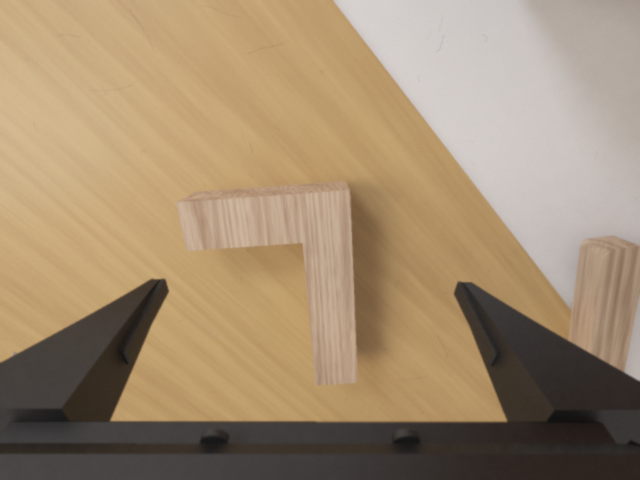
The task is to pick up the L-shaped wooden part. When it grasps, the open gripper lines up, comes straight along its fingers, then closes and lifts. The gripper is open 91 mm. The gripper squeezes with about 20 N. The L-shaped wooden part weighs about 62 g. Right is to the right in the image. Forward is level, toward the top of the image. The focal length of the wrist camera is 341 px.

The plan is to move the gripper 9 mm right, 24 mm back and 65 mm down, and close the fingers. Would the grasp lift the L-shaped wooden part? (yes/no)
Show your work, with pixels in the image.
Open fingertips: (242, 270) and (417, 272)
Their height above the table: 18 mm
Way in: clear.
The fingers overlap it by 9 mm from their tips.
Width at the pads: 23 mm
Once gripped, the pads press on it about 5° from head-on.
Weight: about 62 g
Center of mass: (302, 263)
The pads can hold that.
Answer: yes

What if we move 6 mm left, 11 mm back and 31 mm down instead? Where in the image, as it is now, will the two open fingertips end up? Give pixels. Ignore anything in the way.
(188, 275) and (408, 277)

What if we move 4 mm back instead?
(169, 295) and (453, 297)

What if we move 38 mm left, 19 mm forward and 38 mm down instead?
(104, 200) and (331, 204)

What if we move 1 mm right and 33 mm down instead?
(203, 248) and (425, 250)

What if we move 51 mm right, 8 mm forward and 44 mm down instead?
(325, 221) and (534, 223)

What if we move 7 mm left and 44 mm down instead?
(193, 239) and (400, 242)

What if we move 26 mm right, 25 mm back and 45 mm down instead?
(270, 290) and (465, 291)

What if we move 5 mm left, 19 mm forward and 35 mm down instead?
(184, 201) and (413, 204)
